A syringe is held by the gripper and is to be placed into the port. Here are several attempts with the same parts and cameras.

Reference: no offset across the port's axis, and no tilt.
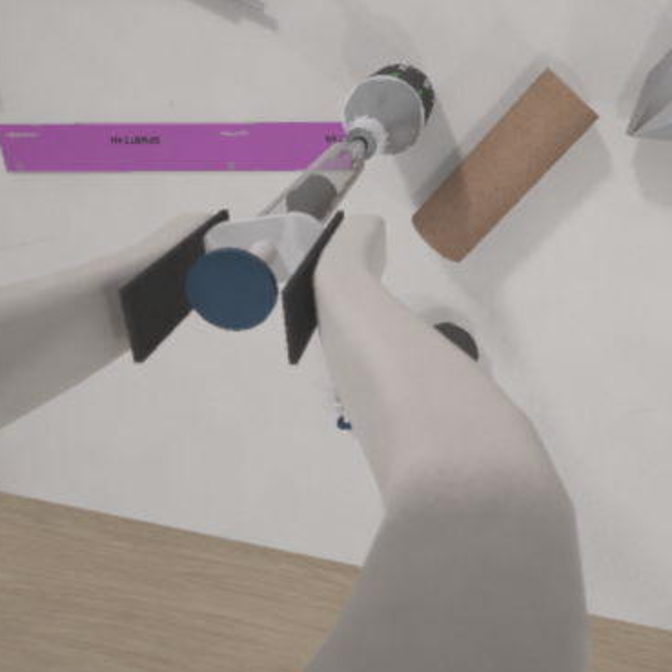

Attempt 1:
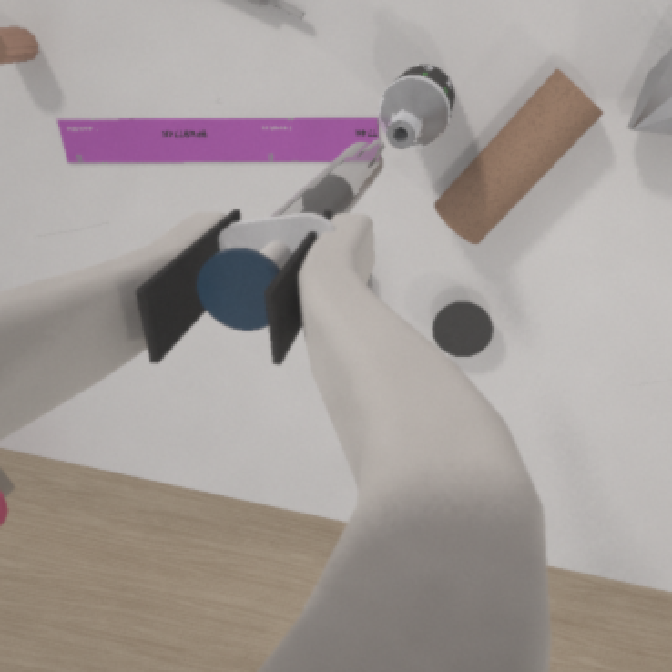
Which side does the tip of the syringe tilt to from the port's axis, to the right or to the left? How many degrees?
Right, 2.6°

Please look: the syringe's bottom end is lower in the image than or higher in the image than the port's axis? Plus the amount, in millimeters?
Higher, 3.2 mm

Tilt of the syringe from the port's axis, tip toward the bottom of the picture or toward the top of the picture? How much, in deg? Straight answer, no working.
0.0°
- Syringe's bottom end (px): (378, 146)

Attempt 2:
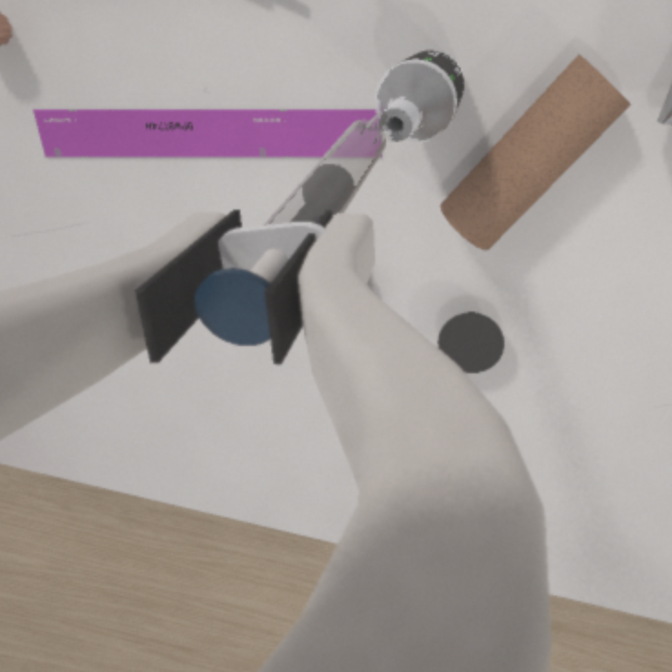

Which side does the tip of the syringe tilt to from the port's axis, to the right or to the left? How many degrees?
Right, 2.3°

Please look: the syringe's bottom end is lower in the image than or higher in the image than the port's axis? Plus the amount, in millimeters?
Higher, 2.9 mm

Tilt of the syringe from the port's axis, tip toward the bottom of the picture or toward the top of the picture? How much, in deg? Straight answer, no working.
Up, 6.6°
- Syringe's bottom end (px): (382, 118)

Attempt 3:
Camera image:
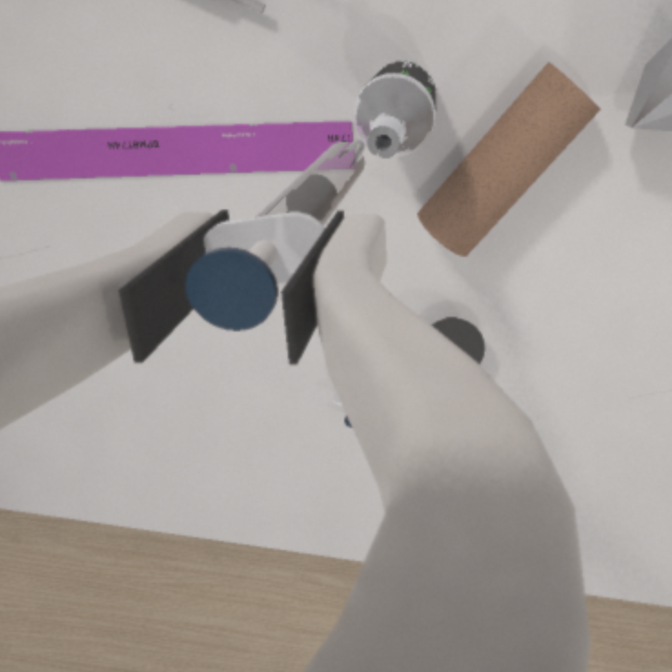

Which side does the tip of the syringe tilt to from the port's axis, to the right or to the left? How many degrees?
Right, 3.2°

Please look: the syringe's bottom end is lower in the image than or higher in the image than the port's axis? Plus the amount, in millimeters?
Lower, 0.1 mm

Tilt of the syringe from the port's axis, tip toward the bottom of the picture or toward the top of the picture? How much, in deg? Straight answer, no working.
Down, 0.4°
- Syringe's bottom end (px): (358, 145)

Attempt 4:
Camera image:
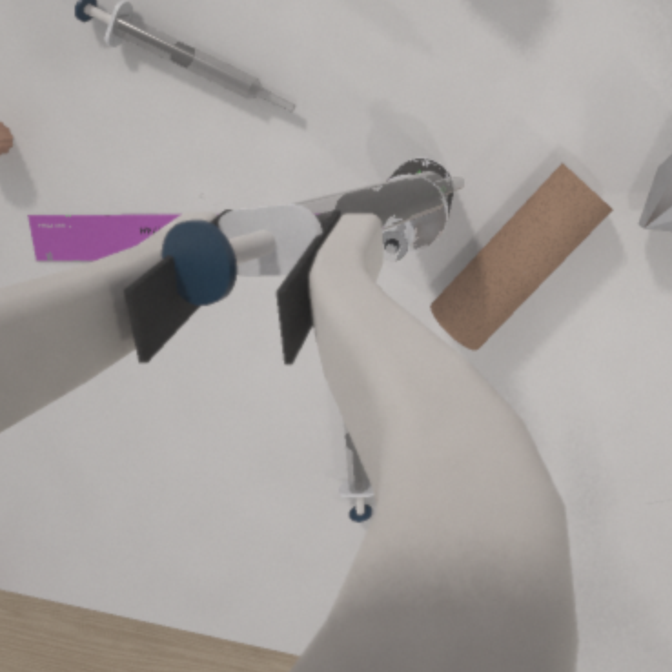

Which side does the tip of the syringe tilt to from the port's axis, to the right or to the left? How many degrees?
Right, 20.9°

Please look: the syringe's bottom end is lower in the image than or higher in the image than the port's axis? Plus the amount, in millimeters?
Higher, 20.9 mm

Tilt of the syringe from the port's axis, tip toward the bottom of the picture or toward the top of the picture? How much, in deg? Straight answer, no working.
Down, 1.7°
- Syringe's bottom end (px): (458, 182)

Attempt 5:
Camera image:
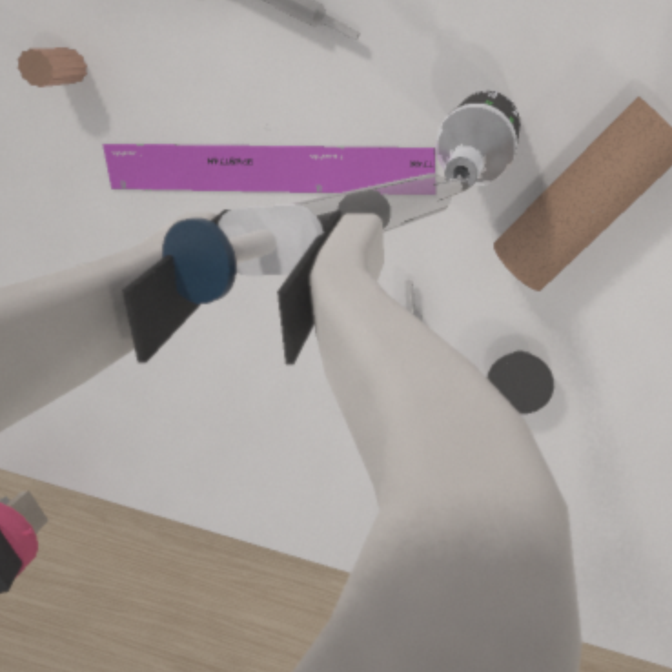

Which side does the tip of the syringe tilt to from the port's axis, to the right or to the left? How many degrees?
Right, 16.5°

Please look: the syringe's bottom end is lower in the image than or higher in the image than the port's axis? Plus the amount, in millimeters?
Lower, 2.5 mm

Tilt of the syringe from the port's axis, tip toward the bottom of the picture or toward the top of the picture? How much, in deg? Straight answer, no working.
Down, 6.4°
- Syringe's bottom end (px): (462, 185)

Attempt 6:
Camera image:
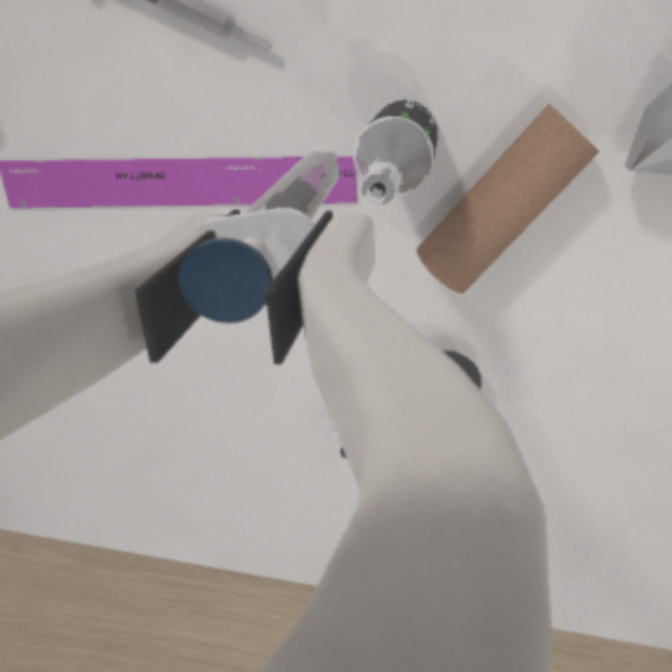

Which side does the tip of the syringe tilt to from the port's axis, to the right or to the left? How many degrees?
Left, 2.8°

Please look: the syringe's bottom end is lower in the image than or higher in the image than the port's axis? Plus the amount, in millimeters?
Higher, 10.7 mm

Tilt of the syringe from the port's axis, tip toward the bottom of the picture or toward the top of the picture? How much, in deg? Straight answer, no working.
Down, 1.7°
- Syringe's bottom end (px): (330, 157)
